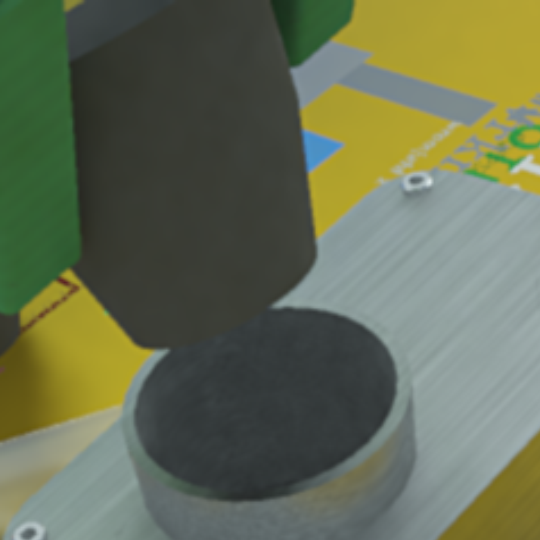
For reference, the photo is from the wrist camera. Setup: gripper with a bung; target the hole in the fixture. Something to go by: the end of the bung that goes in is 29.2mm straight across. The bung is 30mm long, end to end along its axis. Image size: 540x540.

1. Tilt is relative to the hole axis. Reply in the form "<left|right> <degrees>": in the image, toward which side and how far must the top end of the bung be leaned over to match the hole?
right 12
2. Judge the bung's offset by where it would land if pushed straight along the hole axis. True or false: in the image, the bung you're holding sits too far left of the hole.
True
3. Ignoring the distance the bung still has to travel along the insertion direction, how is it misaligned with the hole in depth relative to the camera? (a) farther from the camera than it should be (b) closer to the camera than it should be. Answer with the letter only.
a
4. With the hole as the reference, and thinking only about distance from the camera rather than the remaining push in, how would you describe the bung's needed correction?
Closer to the camera
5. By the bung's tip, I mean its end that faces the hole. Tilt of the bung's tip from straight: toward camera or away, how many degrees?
Toward, 17°
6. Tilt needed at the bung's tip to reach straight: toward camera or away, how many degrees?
Away, 17°
